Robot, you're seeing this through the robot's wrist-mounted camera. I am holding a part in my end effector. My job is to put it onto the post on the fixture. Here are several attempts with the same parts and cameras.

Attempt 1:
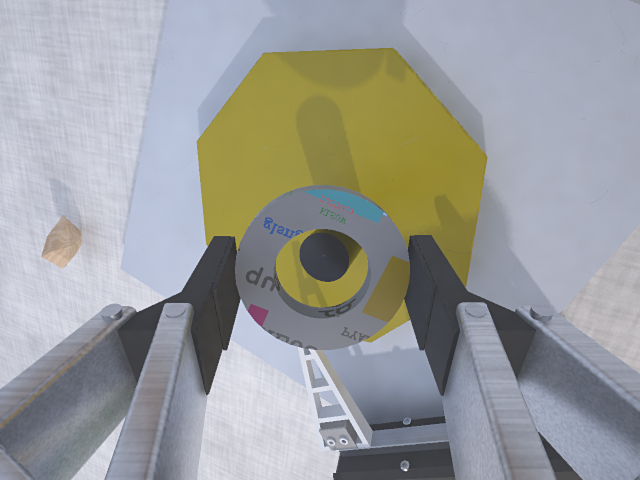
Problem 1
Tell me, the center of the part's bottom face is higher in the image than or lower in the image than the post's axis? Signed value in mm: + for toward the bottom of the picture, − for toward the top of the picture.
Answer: -8.2
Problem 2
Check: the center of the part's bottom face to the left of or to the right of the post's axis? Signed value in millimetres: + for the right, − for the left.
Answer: +7.9
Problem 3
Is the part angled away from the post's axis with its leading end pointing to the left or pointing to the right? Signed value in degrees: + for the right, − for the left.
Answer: -20
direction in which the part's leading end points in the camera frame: [0.02, -0.31, 0.95]

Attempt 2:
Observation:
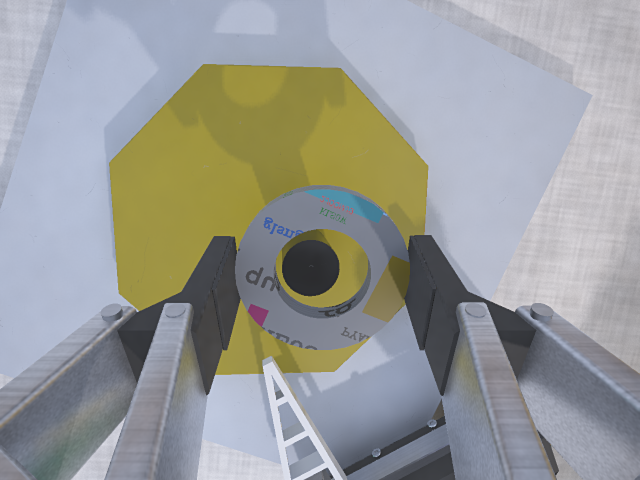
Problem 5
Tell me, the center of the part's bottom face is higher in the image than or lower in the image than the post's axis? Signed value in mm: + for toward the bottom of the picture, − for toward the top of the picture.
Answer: -4.0
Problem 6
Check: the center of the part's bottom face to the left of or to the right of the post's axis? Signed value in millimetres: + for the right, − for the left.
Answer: +2.8
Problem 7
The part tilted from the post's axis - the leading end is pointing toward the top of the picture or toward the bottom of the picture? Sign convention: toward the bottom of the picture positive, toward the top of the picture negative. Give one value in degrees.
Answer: -9
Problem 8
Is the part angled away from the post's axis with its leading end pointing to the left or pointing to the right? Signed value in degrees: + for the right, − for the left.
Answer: +5
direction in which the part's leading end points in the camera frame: [0.02, -0.31, 0.95]

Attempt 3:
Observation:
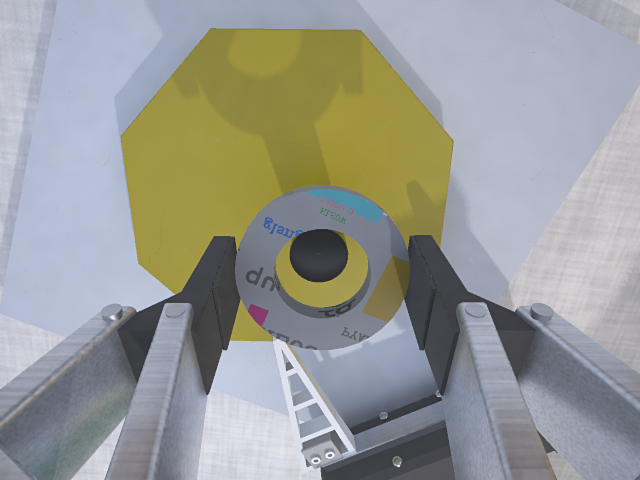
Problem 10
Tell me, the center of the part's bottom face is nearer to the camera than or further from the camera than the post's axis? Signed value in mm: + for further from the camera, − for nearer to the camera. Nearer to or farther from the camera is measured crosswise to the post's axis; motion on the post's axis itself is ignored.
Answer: -0.7
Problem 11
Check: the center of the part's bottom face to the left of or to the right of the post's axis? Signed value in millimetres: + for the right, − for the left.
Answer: +1.0
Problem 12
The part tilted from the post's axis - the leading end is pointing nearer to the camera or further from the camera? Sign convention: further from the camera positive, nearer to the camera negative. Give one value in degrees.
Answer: 0
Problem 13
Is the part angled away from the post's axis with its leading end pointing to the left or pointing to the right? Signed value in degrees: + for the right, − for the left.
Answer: 0
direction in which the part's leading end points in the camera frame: [0.02, -0.31, 0.95]

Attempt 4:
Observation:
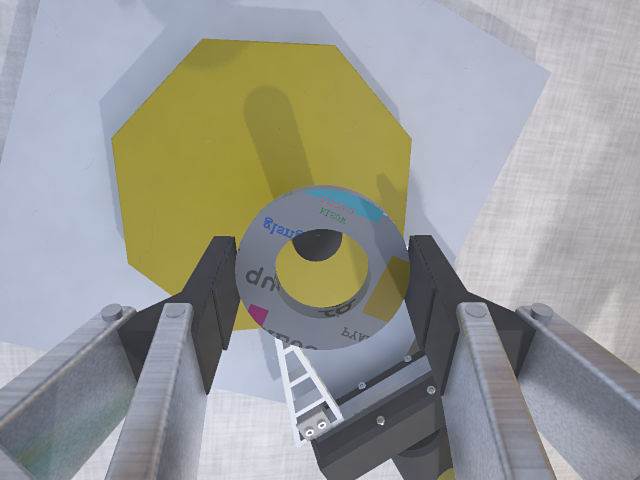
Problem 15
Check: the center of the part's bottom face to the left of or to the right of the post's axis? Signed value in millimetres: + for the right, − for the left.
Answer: -5.8
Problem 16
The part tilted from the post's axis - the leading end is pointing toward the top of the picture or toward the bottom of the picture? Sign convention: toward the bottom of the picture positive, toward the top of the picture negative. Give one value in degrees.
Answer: -2
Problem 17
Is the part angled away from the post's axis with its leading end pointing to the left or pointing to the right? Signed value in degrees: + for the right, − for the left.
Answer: +12
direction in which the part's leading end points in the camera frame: [0.02, -0.31, 0.95]

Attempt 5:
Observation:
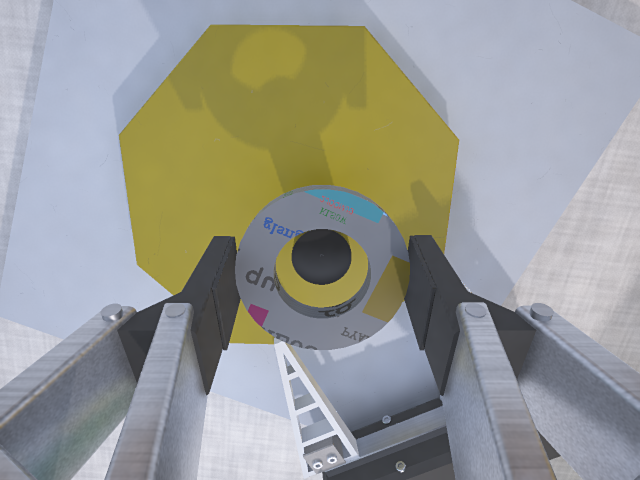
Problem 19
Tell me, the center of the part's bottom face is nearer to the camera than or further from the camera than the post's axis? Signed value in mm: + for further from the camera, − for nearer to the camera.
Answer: 0.0
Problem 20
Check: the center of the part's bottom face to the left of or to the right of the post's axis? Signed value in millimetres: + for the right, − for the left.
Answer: 0.0
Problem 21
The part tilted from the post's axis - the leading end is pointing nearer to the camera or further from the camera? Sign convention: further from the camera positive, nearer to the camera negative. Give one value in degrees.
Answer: 0
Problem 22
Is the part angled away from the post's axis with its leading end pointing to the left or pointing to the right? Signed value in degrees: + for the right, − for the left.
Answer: 0
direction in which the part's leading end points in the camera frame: [0.02, -0.31, 0.95]
